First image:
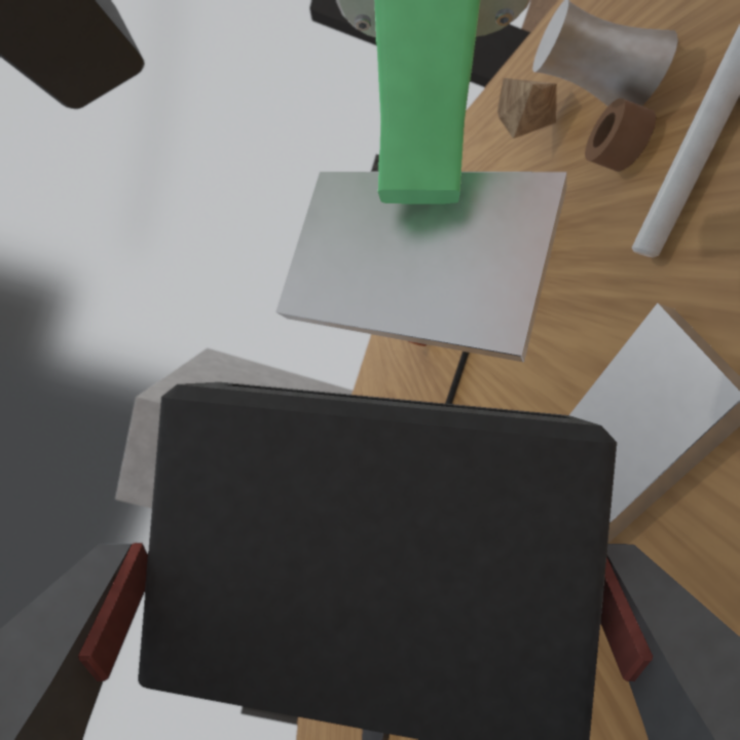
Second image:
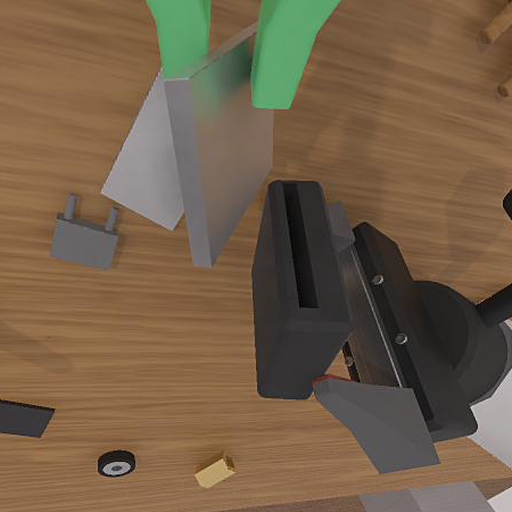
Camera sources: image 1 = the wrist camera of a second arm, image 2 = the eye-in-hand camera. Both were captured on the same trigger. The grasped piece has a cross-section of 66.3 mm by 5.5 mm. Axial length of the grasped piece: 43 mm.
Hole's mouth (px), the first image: x=391, y=400
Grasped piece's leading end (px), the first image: x=386, y=334
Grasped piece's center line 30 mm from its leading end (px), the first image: x=417, y=223
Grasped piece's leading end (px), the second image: x=239, y=208
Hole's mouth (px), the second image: x=297, y=236
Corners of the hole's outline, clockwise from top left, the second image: x=282, y=182, x=296, y=183, x=318, y=308, x=299, y=307
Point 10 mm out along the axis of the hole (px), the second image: x=305, y=214
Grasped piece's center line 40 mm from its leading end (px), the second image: x=232, y=57
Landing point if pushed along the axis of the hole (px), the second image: x=234, y=242
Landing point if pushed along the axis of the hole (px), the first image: x=381, y=392
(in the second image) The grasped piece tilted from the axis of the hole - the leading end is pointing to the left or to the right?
Right
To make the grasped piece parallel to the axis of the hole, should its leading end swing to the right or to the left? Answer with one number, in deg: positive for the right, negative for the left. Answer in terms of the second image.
-10
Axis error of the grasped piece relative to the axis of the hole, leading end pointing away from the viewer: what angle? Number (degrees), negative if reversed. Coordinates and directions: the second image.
-8
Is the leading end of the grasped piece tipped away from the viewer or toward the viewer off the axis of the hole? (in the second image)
Toward
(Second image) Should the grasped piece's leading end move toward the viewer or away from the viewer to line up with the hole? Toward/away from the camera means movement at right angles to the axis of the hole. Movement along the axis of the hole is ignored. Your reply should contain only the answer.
Away
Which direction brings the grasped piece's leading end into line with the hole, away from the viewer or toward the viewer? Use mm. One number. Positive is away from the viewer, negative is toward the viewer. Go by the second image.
9.0
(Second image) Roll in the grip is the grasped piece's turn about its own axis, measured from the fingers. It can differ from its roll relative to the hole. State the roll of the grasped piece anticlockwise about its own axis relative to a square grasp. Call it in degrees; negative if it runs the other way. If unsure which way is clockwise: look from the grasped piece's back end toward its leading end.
-20
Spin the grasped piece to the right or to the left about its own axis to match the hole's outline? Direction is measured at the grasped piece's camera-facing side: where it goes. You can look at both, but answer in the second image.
Right
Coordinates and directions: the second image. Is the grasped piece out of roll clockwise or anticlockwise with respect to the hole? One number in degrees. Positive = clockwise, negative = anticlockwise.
19
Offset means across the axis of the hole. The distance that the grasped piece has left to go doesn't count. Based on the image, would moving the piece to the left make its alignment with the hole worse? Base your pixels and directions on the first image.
Yes
